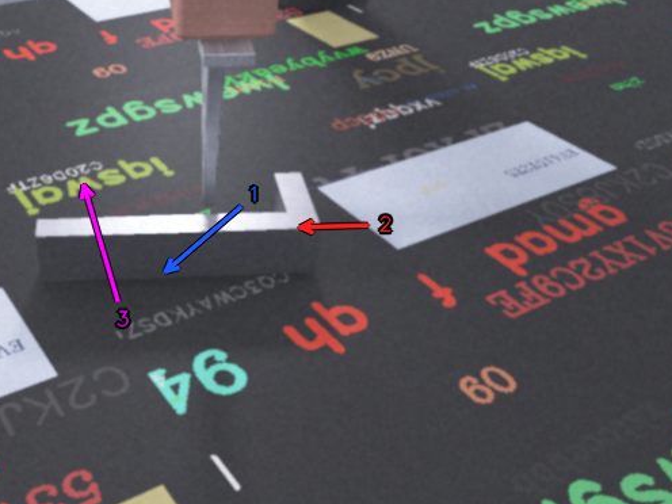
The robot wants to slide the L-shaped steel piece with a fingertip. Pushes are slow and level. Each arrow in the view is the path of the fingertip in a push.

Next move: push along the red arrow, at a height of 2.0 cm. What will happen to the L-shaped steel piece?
It slides along with almost no turn.
